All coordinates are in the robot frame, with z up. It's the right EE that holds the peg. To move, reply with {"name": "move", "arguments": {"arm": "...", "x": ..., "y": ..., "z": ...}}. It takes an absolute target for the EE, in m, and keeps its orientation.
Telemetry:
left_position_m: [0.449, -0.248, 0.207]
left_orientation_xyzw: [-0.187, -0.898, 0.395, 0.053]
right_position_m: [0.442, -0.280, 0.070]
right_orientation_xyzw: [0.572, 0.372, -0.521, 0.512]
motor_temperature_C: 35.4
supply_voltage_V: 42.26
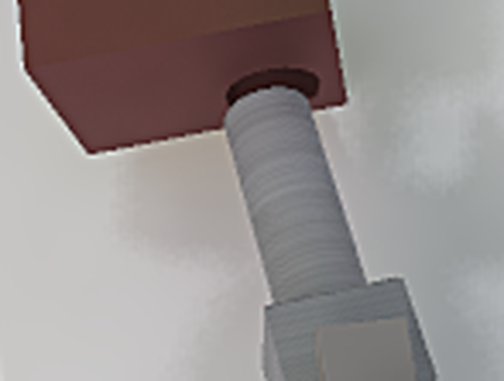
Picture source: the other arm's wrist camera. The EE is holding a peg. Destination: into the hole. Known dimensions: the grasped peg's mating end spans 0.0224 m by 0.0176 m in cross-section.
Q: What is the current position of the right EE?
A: [0.442, -0.280, 0.070]
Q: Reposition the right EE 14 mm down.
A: {"name": "move", "arguments": {"arm": "right", "x": 0.442, "y": -0.280, "z": 0.056}}
